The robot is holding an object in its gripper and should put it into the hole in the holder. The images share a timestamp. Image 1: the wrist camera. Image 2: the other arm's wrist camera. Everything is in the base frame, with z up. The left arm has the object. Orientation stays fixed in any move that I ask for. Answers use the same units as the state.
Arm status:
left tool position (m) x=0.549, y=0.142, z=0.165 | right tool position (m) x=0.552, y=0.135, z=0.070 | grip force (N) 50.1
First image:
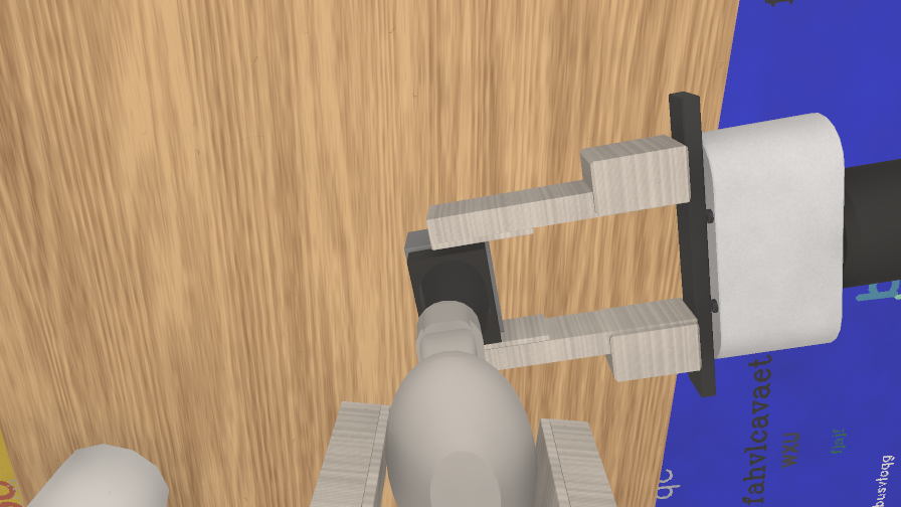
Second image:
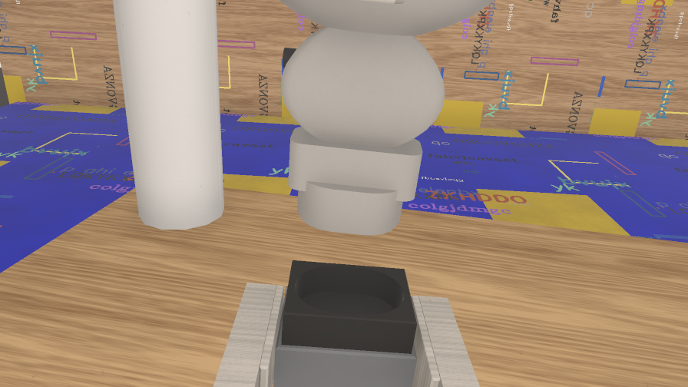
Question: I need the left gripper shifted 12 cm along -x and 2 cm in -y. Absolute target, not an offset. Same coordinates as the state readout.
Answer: x=0.429, y=0.122, z=0.165
